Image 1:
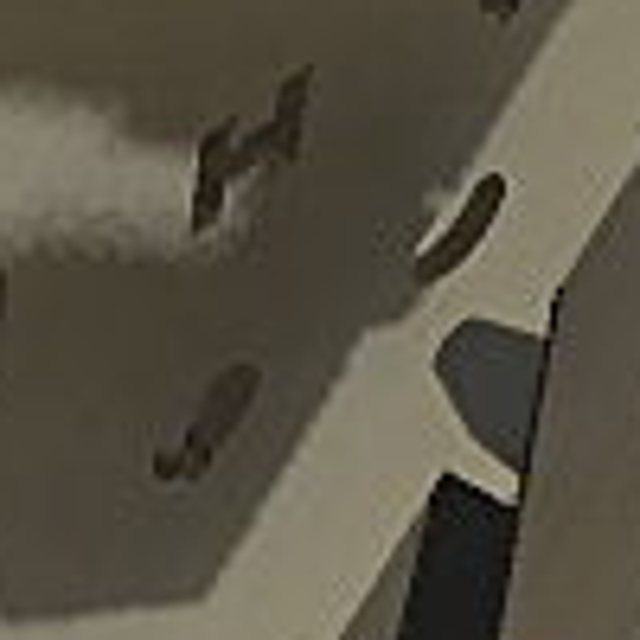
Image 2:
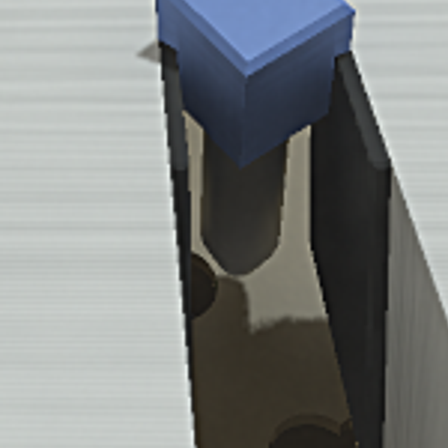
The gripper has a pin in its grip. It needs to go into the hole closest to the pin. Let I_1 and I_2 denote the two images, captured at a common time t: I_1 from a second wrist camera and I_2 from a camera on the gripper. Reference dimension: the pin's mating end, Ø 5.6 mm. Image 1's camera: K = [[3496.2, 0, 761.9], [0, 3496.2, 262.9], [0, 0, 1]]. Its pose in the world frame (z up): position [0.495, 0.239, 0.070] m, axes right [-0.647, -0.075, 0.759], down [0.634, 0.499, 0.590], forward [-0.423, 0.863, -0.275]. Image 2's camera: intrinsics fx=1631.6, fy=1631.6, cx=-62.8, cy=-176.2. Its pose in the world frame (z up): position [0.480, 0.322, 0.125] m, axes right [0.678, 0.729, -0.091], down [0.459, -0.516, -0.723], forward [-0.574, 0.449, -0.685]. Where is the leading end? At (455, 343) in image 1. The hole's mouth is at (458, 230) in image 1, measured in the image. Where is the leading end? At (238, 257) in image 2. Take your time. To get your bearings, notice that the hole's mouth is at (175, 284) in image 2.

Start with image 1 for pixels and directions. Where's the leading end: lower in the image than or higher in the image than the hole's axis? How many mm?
lower, 3.9 mm
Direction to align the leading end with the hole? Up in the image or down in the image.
up
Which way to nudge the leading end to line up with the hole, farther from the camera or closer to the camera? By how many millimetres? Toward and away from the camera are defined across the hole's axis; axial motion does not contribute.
closer, 2.3 mm
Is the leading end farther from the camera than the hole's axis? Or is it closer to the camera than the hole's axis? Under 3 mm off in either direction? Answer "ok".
ok
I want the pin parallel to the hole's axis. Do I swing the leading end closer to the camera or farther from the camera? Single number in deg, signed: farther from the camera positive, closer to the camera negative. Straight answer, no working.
0
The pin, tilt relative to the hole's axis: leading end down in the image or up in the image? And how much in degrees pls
0 degrees
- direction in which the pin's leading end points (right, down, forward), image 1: [-0.76, -0.59, 0.28]
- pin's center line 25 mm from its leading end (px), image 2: (252, 37)
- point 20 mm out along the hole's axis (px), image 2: (178, 119)
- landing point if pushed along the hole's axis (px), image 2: (236, 275)
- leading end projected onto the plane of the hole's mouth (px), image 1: (416, 311)
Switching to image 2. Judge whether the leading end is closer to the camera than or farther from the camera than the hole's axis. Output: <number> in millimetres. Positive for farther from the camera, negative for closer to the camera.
1.2
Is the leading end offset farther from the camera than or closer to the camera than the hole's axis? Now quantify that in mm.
farther, 1.2 mm
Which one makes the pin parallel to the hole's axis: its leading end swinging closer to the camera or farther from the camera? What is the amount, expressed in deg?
0 degrees
